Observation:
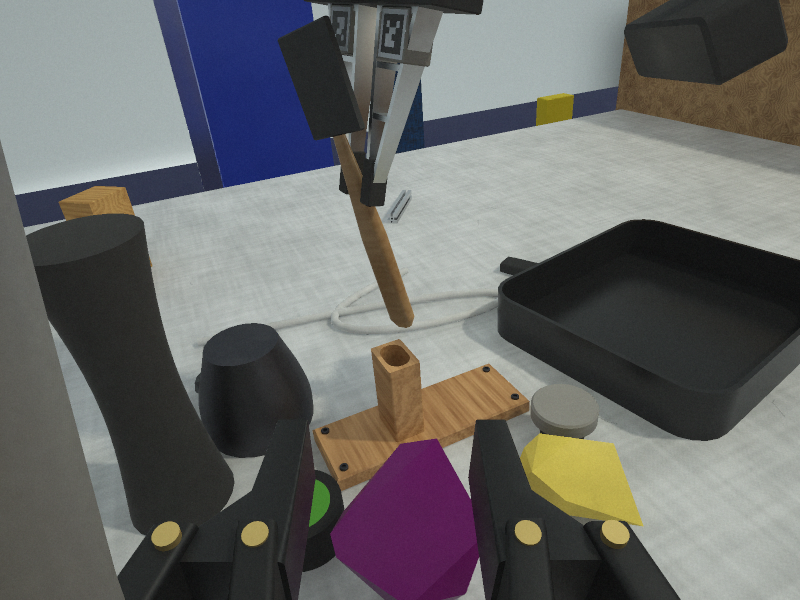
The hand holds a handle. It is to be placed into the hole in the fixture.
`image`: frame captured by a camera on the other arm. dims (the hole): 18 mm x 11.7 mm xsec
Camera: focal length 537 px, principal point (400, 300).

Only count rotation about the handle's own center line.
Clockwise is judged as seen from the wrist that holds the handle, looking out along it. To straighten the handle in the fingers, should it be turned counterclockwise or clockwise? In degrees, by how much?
clockwise, 16 deg
